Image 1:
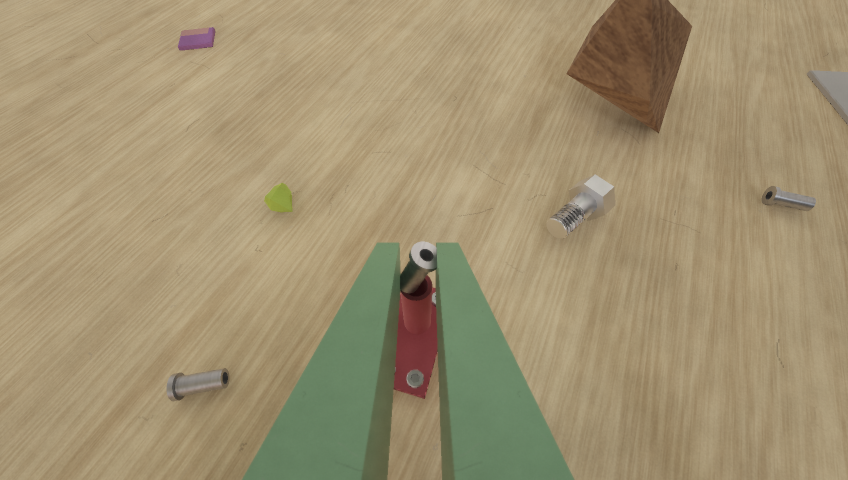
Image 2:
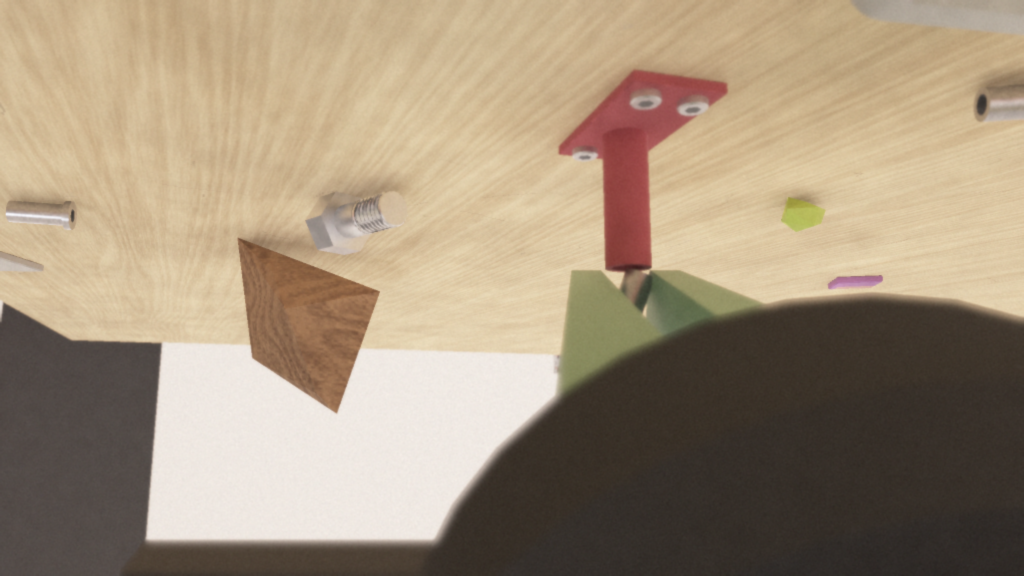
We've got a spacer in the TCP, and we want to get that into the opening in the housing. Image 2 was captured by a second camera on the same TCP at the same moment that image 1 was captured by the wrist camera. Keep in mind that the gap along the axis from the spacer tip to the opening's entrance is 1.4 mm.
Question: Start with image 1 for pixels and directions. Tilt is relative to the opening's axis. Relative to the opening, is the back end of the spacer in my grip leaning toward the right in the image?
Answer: Yes

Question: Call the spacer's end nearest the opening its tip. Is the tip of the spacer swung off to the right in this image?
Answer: No.
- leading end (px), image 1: (407, 283)
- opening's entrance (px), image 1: (416, 285)
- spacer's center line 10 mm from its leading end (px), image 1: (417, 269)
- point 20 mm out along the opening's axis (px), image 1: (414, 256)
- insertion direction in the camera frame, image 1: [0.00, 0.55, 0.84]
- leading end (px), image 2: (640, 274)
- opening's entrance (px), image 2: (628, 268)
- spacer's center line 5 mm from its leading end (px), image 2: (633, 293)
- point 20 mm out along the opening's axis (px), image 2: (630, 349)
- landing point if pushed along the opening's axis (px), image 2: (640, 268)
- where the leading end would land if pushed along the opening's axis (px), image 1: (407, 285)

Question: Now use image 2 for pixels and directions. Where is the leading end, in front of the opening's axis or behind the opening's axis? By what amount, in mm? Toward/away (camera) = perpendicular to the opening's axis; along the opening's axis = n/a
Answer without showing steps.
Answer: 0.6 mm behind

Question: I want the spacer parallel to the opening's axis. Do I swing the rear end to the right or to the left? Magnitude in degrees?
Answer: 20.4° right

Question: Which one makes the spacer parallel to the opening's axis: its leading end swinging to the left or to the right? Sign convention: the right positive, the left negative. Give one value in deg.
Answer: -20.4
